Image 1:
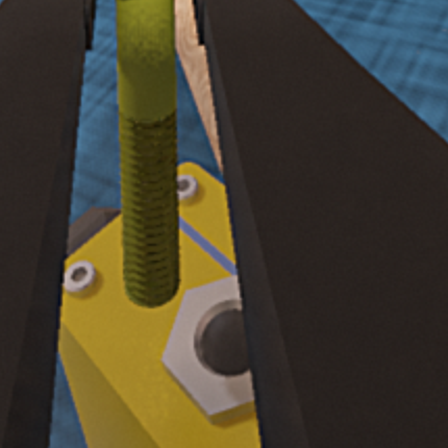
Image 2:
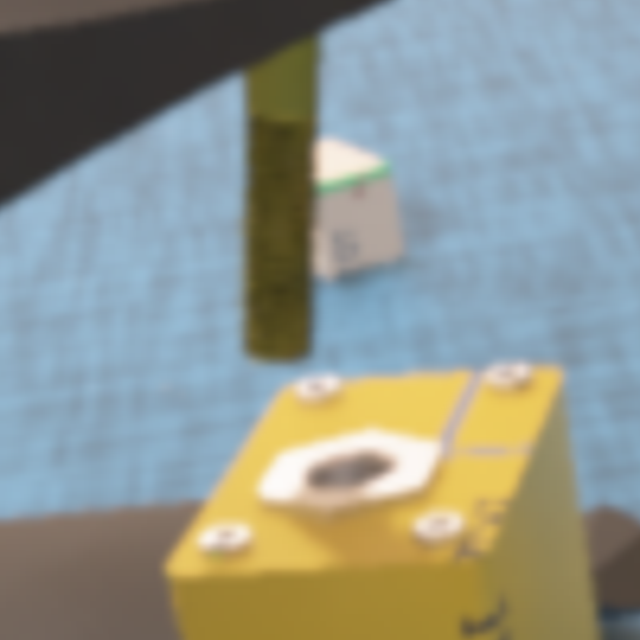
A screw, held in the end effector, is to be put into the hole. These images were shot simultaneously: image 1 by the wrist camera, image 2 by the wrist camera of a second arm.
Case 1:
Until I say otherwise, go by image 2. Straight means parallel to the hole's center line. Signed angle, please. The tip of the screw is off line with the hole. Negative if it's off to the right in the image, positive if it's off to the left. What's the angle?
10°
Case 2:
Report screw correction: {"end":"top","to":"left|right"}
{"end":"top","to":"left"}
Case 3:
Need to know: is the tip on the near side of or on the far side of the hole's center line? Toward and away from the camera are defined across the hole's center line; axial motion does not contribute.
far side
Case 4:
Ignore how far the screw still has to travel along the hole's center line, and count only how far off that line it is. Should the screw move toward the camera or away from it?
toward
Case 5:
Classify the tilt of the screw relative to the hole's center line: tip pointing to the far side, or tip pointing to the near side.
far side
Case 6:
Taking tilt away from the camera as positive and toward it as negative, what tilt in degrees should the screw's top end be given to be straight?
+6°
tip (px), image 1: [151, 284]
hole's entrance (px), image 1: [231, 336]
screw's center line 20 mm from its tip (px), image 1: [148, 150]
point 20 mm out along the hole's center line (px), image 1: [204, 221]
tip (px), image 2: [277, 351]
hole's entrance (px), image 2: [350, 469]
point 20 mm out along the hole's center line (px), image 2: [319, 287]
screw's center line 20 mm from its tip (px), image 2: [280, 170]
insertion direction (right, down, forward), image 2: [0.14, 0.90, 0.41]
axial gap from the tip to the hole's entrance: 11.7 mm
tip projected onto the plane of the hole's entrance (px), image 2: [295, 453]
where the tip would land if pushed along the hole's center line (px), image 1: [169, 350]
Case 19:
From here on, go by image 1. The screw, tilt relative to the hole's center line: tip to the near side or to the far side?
near side
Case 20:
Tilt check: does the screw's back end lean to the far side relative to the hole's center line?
yes
